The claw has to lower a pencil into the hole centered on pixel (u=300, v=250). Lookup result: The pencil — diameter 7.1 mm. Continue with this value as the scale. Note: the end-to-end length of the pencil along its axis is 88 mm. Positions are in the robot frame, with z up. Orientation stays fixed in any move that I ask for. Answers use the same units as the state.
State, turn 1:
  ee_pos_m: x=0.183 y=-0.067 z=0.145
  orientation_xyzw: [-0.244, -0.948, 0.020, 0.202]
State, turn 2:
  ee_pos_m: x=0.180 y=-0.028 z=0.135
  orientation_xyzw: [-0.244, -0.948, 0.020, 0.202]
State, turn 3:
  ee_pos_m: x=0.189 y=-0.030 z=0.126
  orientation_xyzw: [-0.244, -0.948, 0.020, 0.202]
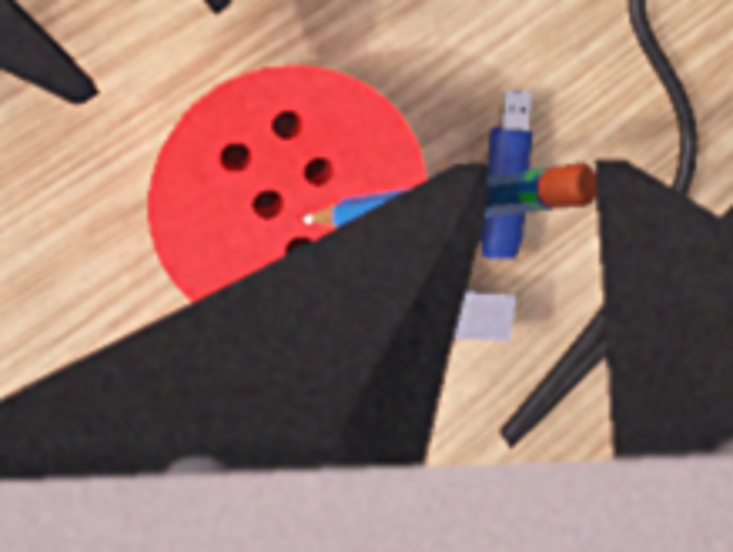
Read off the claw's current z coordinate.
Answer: 0.126 m
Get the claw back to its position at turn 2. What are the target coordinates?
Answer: x=0.180 y=-0.028 z=0.135
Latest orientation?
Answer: [-0.244, -0.948, 0.020, 0.202]
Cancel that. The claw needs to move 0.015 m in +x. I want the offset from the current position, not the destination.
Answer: x=0.015 y=0.000 z=0.000
